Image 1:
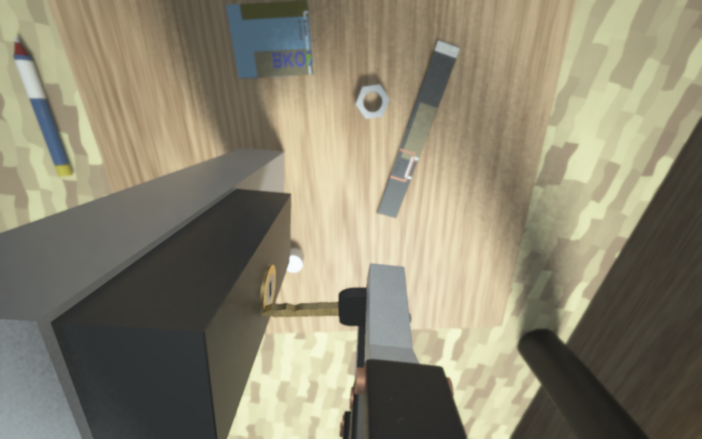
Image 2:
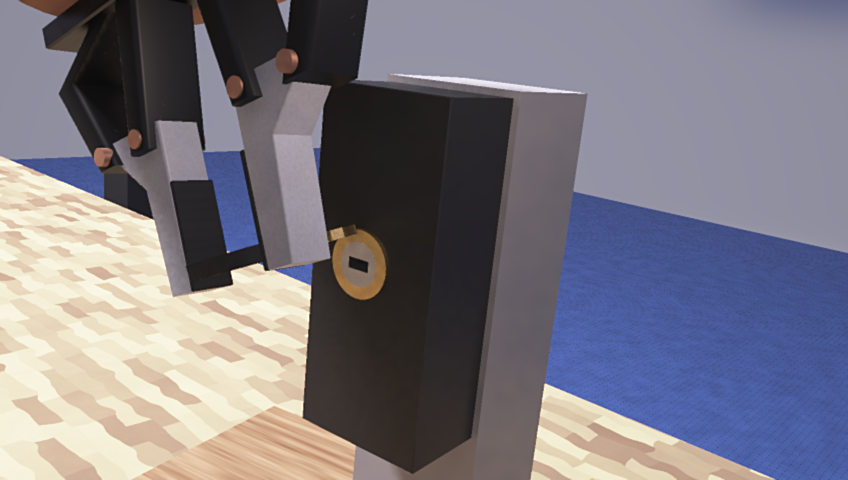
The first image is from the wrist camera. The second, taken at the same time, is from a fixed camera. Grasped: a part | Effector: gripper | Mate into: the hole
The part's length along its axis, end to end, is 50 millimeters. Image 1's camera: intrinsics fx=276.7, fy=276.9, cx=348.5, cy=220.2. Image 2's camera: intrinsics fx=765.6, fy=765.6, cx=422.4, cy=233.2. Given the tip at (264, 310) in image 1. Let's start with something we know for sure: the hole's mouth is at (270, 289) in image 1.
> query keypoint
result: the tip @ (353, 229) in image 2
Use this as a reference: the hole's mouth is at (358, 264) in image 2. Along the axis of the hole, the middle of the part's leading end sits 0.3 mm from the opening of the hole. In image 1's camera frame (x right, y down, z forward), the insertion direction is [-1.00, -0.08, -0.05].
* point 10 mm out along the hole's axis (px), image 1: (296, 291)
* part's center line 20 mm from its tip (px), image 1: (320, 309)
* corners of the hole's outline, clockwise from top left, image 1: (271, 279), (271, 294), (269, 299), (269, 284)
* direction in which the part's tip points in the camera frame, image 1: [-1.00, 0.02, -0.02]
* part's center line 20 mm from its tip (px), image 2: (304, 242)
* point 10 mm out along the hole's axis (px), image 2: (332, 270)
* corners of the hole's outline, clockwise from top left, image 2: (349, 255), (368, 262), (367, 273), (348, 267)
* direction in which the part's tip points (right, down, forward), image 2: [0.52, -0.16, 0.84]
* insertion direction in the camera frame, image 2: [0.60, -0.13, 0.79]
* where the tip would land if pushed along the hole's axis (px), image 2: (354, 229)
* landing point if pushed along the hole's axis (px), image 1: (264, 310)
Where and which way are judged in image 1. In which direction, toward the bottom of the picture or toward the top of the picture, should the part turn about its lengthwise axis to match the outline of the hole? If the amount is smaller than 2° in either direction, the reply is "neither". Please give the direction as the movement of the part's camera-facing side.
up
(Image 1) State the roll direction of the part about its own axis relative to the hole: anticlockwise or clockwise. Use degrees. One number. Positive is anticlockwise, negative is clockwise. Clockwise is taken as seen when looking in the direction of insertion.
25
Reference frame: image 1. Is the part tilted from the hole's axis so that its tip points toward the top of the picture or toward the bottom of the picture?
down
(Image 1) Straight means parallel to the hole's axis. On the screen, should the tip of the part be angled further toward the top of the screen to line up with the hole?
Yes
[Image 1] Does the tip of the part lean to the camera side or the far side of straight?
It leans to the far side, by 3°.
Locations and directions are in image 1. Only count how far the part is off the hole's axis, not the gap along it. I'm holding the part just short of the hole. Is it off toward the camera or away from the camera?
It's off toward the camera.
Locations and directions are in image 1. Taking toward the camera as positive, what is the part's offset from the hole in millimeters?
6 mm
